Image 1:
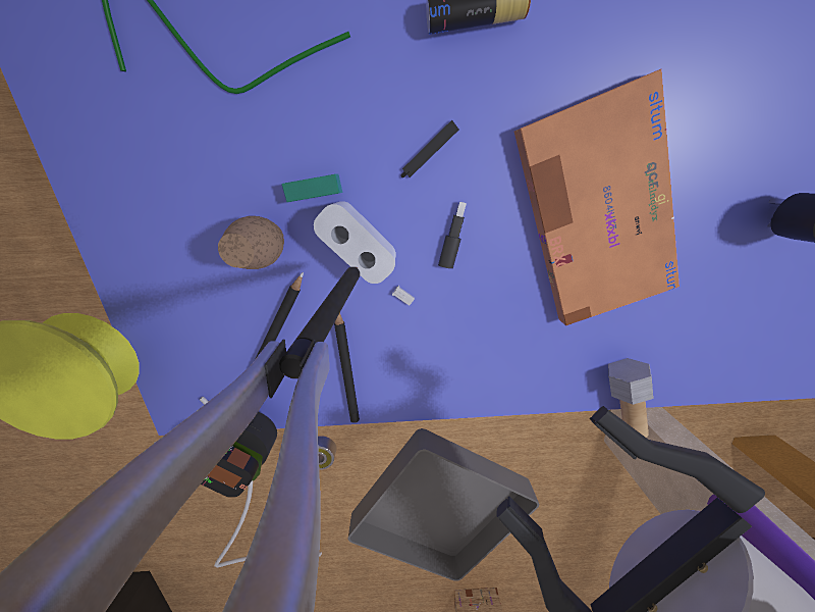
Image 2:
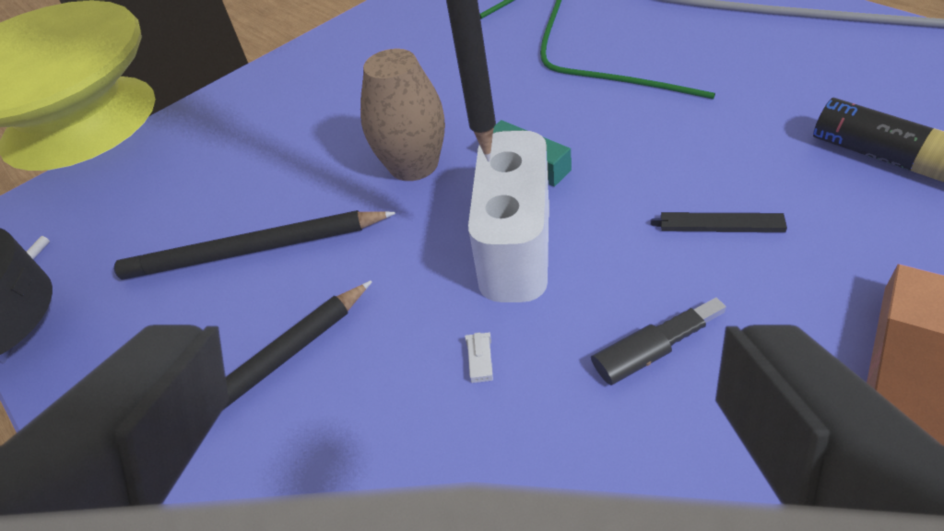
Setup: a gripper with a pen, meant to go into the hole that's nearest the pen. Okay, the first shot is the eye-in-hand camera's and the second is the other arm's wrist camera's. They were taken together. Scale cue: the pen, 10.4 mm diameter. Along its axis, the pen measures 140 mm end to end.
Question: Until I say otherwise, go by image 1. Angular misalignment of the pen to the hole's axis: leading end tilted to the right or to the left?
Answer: Right
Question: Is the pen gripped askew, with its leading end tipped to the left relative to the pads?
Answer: No
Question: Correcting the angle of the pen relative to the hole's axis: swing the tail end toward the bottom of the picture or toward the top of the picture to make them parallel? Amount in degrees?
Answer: 0°
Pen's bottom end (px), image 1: (357, 267)
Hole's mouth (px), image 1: (366, 260)
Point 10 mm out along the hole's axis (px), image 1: (365, 263)
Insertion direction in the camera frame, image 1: [-0.02, -0.37, 0.93]
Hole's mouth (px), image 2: (502, 206)
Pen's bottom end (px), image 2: (488, 160)
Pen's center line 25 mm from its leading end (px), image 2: (479, 108)
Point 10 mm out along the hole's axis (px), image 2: (500, 189)
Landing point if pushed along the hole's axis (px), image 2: (493, 200)
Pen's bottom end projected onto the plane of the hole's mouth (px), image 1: (360, 260)
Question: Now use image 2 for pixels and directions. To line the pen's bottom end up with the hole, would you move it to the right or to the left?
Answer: Right
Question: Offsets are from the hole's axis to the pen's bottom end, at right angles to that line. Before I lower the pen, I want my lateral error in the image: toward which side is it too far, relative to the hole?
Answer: The left.
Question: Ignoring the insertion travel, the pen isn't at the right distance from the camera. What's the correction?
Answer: Bring it closer to the camera.
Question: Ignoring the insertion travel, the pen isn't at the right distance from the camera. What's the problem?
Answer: It's too far from the camera.
